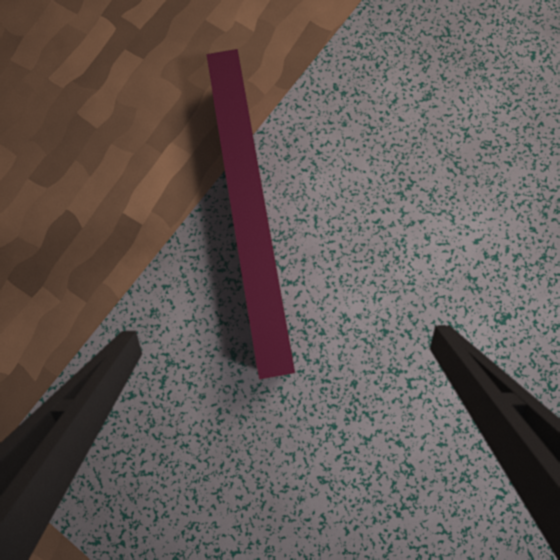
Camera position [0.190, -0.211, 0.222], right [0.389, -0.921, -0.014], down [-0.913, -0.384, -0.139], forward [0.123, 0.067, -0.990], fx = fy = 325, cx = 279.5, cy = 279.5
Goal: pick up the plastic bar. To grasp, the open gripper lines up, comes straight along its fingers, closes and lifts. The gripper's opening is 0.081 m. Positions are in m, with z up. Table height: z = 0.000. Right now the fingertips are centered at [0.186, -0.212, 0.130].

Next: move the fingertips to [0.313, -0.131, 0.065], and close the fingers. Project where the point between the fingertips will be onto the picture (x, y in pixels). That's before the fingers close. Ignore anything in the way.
[238, 55]

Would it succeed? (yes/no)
no
